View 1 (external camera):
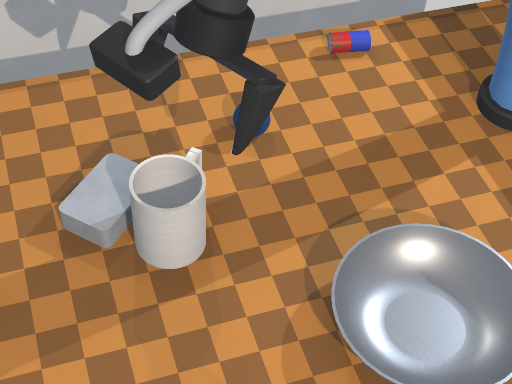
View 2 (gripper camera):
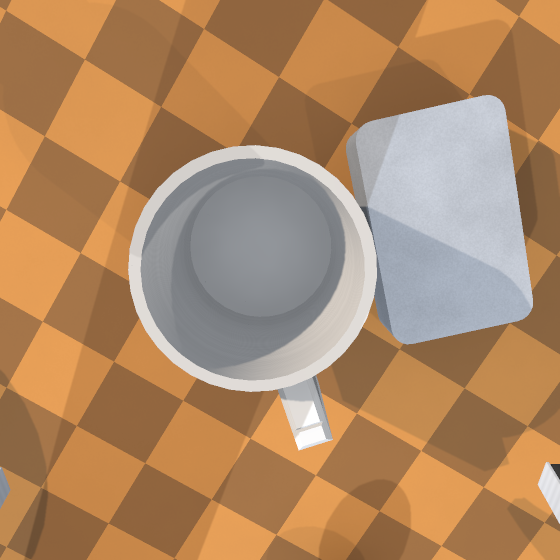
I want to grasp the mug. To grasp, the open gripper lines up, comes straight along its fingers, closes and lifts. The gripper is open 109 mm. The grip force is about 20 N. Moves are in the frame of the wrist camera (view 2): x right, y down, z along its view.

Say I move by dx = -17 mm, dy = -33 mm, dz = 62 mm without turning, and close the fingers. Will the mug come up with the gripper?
Yes.

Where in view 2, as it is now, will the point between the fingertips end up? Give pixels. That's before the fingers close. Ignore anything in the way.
(227, 300)

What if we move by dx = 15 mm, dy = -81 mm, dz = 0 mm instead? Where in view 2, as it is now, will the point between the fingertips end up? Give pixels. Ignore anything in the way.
(347, 80)

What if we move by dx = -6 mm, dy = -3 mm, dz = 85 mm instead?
(260, 378)

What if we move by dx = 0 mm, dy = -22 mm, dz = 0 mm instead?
(275, 369)
